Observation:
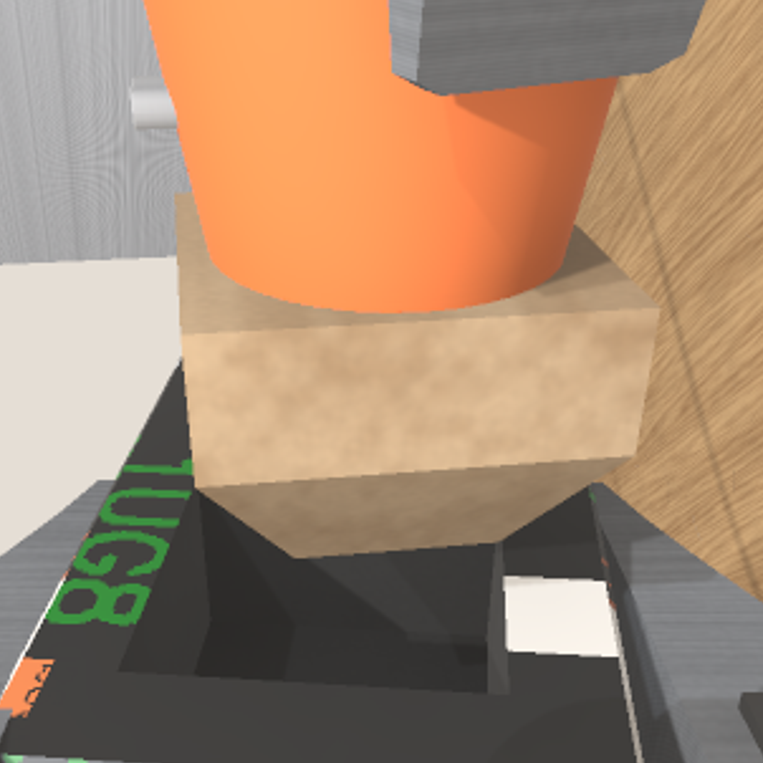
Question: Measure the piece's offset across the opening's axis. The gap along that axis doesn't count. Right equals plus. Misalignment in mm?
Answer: 3.9 mm

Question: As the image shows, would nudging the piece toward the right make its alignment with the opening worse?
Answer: Yes

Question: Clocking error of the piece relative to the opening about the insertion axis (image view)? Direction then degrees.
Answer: CCW 13 deg

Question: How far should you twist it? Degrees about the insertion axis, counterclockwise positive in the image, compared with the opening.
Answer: -13
